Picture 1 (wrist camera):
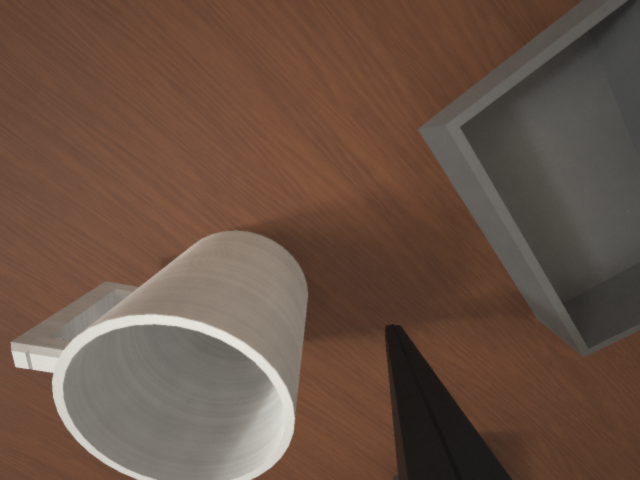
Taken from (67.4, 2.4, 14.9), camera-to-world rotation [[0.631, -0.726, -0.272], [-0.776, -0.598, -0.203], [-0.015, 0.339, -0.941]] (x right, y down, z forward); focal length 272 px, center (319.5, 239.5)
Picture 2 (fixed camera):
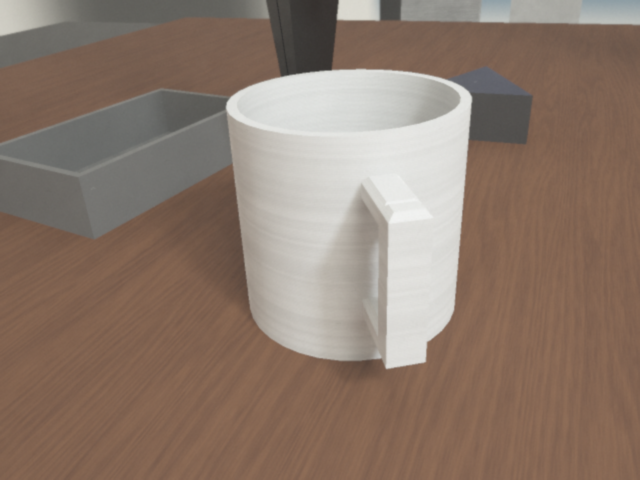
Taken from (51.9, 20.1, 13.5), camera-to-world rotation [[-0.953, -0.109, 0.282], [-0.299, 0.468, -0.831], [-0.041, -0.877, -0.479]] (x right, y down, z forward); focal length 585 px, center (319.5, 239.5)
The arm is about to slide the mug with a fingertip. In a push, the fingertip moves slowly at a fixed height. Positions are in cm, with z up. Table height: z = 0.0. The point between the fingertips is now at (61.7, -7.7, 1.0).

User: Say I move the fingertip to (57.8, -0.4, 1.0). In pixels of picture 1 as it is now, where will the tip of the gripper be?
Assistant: (258, 306)

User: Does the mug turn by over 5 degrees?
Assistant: No.
